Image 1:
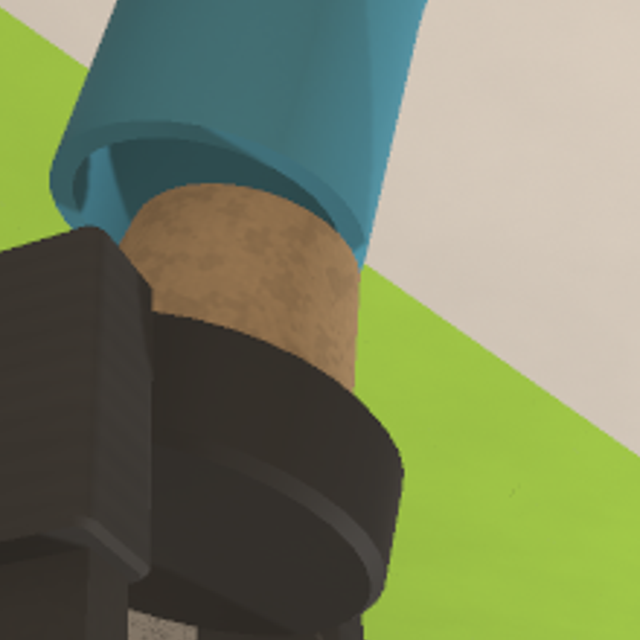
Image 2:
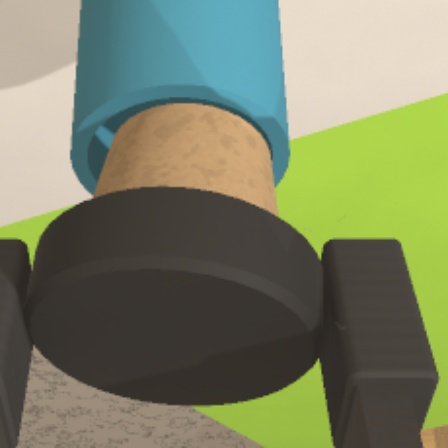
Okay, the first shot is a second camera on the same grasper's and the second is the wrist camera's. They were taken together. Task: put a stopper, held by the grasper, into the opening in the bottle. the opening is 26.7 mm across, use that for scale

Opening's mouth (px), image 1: (204, 223)
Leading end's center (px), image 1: (243, 261)
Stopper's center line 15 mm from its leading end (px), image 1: (203, 396)
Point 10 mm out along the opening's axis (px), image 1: (176, 312)
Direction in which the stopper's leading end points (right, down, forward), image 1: [0.27, -0.77, 0.58]
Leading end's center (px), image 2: (190, 161)
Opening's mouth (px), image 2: (180, 161)
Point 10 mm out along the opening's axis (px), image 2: (180, 219)
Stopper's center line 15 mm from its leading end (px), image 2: (181, 251)
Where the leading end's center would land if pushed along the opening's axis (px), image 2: (190, 140)
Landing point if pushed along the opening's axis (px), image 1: (252, 230)
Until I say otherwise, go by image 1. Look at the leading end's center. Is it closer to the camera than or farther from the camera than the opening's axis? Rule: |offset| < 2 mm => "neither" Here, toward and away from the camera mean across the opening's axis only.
neither
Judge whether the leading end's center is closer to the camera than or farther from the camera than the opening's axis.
Closer
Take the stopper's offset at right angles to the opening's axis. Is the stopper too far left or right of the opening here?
right
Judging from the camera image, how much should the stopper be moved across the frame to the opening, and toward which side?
4.6 mm toward the left
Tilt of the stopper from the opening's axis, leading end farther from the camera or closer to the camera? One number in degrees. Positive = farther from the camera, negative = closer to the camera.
6
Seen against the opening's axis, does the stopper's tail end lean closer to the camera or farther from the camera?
Closer
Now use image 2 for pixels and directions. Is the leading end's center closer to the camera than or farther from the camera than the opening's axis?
Closer
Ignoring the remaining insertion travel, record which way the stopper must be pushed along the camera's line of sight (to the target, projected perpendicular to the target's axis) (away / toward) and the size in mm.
Away, 4.6 mm
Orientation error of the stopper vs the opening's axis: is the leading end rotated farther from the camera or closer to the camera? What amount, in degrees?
3° farther
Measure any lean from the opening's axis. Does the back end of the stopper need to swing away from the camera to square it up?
Yes
